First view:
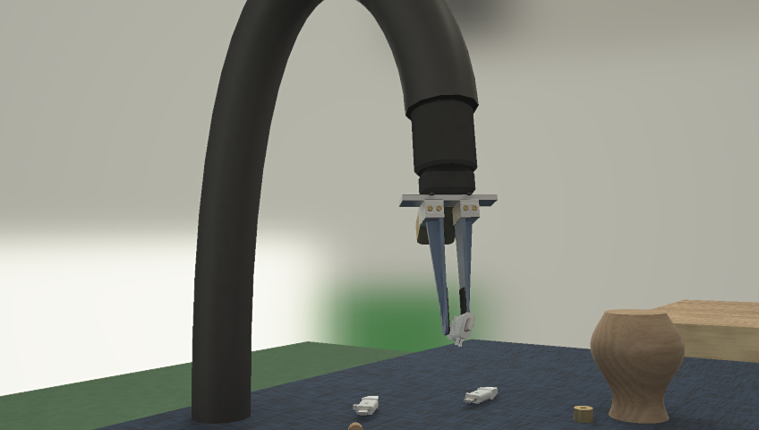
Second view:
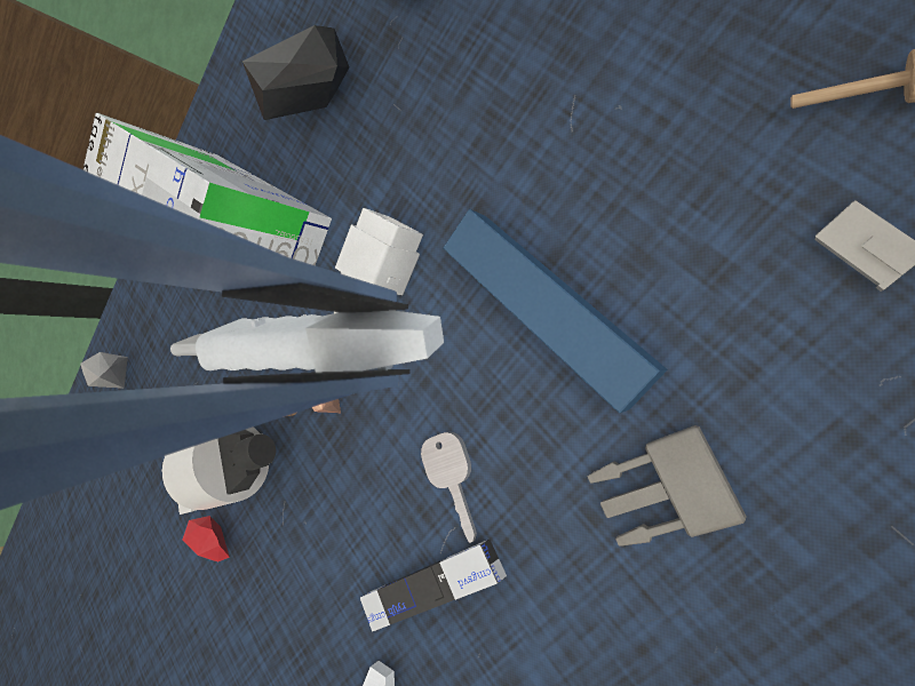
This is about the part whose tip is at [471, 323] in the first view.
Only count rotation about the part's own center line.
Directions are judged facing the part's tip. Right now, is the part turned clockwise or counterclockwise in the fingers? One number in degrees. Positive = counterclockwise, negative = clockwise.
-20
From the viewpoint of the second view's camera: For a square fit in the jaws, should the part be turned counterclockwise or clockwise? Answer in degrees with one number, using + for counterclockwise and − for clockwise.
-20
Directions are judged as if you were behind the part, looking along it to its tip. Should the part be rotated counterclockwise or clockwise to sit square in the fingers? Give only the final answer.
clockwise
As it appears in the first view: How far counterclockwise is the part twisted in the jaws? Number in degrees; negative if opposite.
-20
